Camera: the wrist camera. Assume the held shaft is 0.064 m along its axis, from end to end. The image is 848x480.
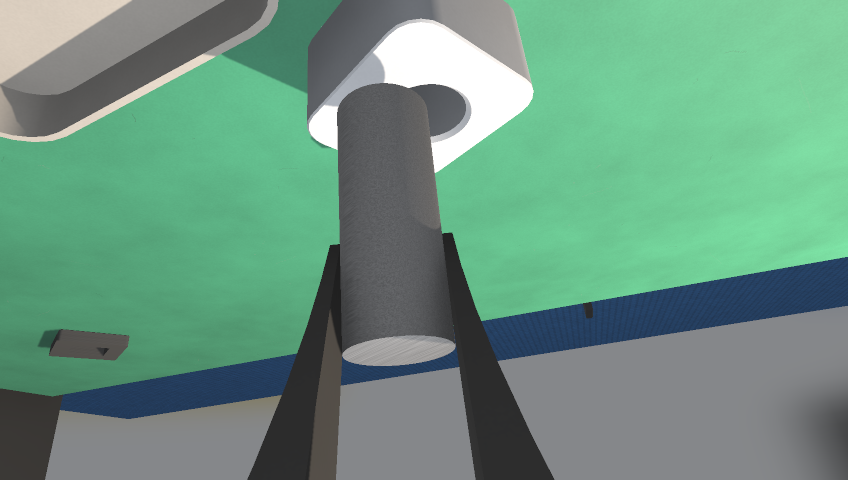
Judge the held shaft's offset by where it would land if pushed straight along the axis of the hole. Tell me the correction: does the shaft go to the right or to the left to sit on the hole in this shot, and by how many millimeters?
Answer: To the right, 12 millimeters
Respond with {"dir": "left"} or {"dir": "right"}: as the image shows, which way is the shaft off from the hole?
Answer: {"dir": "left"}
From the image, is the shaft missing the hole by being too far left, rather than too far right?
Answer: Yes
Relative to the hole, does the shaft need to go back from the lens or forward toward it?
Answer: Back from the lens, 15 mm.
